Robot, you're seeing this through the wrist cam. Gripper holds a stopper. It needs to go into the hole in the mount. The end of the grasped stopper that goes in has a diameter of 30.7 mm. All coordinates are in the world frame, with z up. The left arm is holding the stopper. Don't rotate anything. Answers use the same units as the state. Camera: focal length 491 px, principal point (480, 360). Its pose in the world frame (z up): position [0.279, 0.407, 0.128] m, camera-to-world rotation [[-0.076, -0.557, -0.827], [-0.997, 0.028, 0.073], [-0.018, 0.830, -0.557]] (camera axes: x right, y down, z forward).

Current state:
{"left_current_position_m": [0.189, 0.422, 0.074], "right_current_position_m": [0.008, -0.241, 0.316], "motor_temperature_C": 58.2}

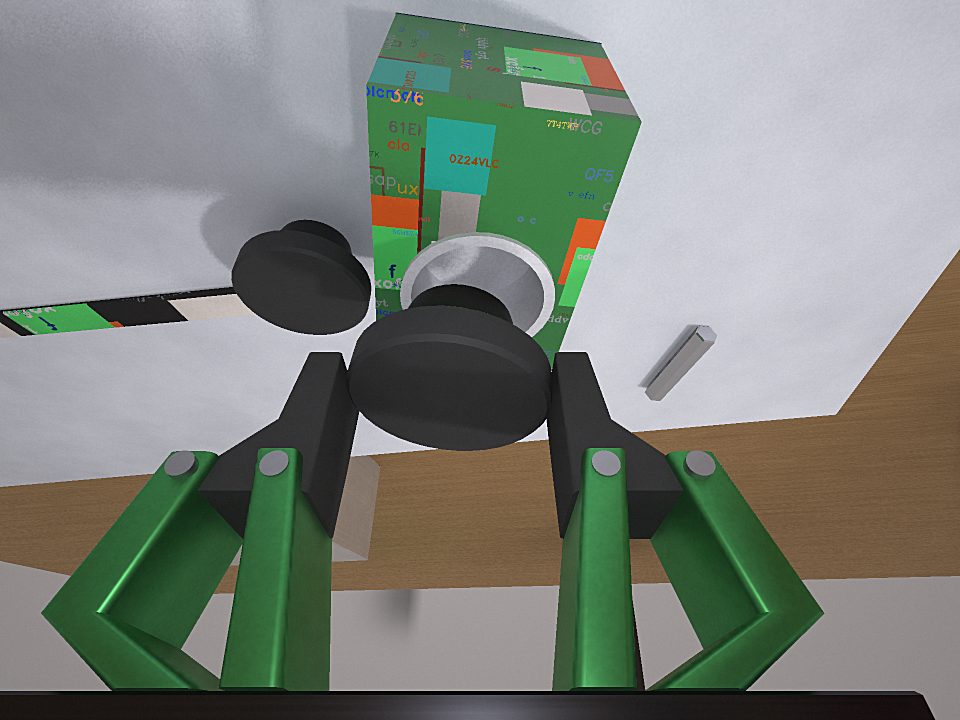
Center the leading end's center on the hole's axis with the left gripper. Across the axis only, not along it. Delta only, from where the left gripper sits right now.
[0.002, -0.004, 0.000]
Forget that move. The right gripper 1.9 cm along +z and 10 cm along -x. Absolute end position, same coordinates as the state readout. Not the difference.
[-0.092, -0.241, 0.335]
